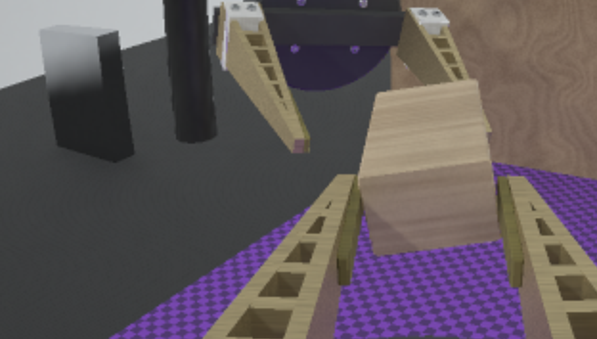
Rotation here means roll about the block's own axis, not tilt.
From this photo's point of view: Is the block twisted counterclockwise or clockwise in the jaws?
counterclockwise
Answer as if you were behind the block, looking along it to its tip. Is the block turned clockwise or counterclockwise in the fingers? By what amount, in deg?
9 deg counterclockwise
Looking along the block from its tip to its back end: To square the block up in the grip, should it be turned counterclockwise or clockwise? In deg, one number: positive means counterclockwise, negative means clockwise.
9
